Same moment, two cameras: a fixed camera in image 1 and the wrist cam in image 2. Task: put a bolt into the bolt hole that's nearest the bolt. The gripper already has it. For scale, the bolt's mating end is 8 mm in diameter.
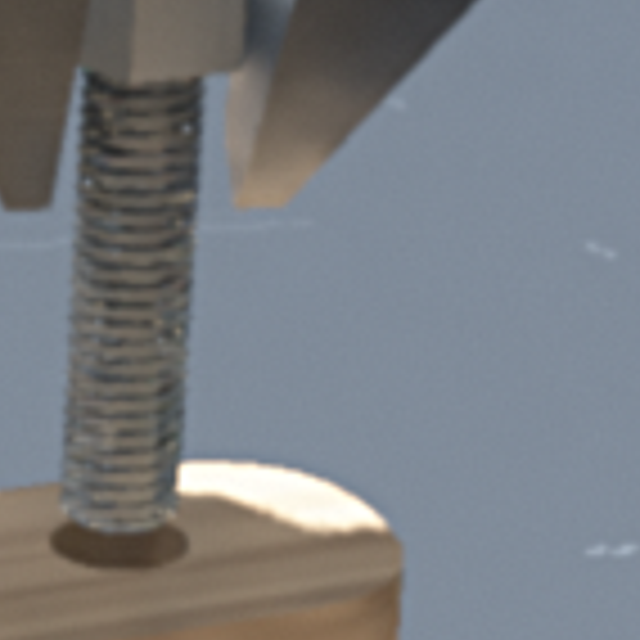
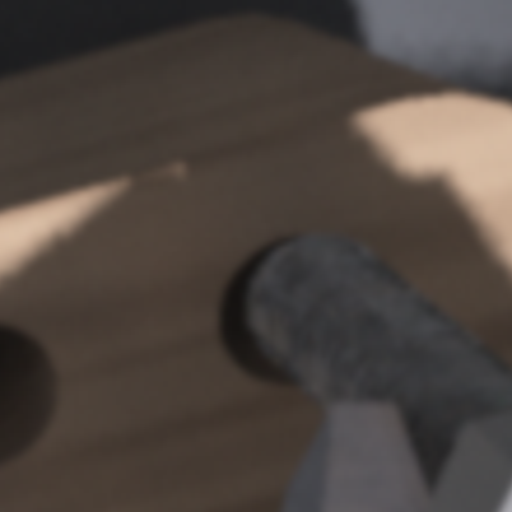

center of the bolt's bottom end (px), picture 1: (118, 506)
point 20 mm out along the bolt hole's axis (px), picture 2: (430, 409)
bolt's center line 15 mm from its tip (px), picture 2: (412, 388)
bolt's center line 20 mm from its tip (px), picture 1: (135, 224)
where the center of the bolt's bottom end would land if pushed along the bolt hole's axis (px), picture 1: (118, 533)
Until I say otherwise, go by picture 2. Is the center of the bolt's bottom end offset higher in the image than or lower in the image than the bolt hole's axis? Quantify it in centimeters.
higher, 0.14 cm
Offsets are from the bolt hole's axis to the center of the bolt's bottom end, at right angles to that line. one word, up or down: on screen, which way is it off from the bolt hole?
up
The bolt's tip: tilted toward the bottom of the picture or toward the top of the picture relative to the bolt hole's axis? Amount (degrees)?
up, 5°
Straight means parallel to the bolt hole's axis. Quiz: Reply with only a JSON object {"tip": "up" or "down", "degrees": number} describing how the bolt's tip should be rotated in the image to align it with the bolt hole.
{"tip": "down", "degrees": 5}
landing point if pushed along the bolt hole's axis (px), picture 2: (300, 288)
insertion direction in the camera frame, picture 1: [-0.03, 0.92, 0.39]
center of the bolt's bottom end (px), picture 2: (312, 296)
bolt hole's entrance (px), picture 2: (296, 311)
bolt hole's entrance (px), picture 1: (119, 542)
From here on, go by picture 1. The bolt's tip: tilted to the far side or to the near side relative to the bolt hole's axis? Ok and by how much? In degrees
far side, 5°
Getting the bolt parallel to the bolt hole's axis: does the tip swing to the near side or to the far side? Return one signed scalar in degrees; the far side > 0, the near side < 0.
-5
